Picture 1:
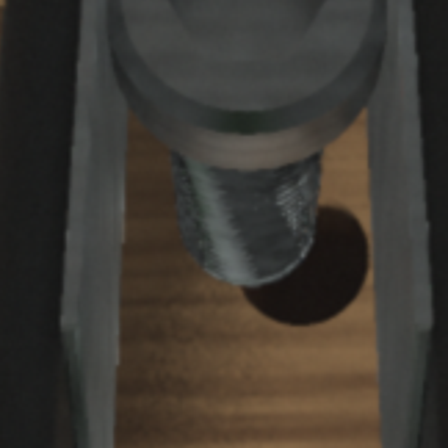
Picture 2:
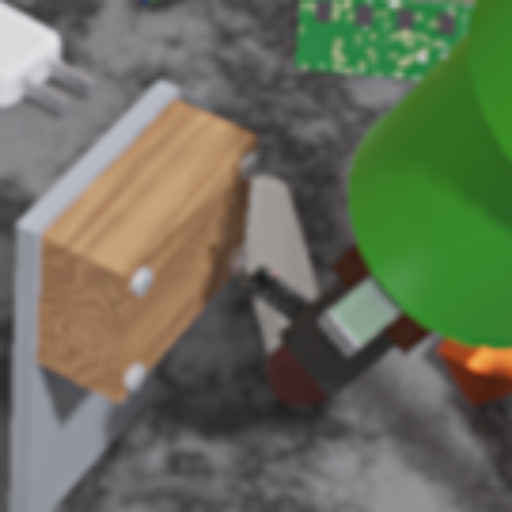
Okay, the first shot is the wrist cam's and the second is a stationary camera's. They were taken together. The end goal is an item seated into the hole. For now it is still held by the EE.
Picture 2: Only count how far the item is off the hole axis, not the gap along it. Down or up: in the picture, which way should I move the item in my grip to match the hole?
down
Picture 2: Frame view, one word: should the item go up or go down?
down
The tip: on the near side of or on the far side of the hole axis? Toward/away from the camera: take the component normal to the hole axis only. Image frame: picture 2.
Far side
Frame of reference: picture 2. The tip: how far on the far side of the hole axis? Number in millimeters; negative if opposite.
0.9
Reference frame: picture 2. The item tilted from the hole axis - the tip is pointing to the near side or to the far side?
Far side
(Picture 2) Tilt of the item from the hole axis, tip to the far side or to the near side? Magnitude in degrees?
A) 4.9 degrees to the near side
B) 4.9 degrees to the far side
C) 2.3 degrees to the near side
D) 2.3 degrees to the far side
D
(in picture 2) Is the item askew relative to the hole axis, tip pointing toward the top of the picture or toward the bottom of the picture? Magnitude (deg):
10.6 degrees up
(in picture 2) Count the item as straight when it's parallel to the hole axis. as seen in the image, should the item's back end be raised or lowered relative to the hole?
it should be raised.
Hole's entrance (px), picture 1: [301, 257]
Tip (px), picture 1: [247, 221]
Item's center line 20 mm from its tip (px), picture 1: [247, 107]
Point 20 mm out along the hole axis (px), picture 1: [249, 196]
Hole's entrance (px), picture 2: [208, 259]
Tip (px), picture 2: [253, 276]
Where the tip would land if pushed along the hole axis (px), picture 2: [211, 256]
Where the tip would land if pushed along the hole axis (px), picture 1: [279, 258]
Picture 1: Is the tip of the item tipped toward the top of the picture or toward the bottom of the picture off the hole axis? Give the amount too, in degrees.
5.6 degrees down
